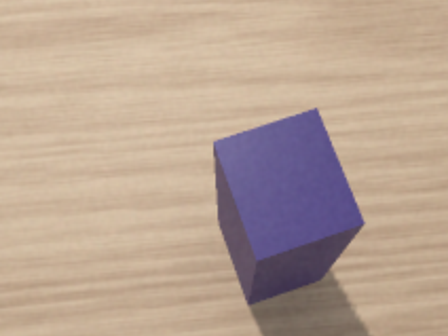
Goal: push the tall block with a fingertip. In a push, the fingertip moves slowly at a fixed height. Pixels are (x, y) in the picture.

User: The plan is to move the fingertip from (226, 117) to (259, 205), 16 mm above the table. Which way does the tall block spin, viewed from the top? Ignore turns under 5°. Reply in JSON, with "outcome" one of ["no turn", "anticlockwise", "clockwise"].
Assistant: {"outcome": "no turn"}
